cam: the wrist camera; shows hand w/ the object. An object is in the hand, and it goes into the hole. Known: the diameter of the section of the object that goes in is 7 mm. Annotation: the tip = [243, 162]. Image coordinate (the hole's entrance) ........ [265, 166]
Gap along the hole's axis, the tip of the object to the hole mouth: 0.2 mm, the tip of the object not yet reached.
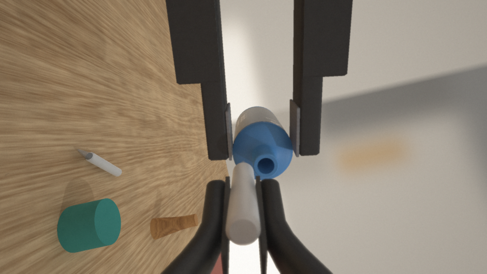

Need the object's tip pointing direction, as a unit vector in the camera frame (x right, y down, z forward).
[-0.01, -0.19, 0.98]
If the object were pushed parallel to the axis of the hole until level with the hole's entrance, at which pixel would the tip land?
[243, 161]
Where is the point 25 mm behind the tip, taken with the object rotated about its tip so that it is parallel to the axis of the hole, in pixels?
[243, 183]
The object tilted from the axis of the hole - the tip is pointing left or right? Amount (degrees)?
0 degrees
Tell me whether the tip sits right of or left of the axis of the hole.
Left
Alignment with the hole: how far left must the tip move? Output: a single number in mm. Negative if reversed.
-10.9
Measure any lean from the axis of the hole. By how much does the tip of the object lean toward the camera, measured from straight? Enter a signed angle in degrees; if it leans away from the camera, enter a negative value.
-4°
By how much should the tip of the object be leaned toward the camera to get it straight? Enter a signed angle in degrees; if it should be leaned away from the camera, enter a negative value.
4°
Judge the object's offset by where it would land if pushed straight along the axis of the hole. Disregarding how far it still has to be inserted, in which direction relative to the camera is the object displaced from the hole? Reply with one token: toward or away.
toward
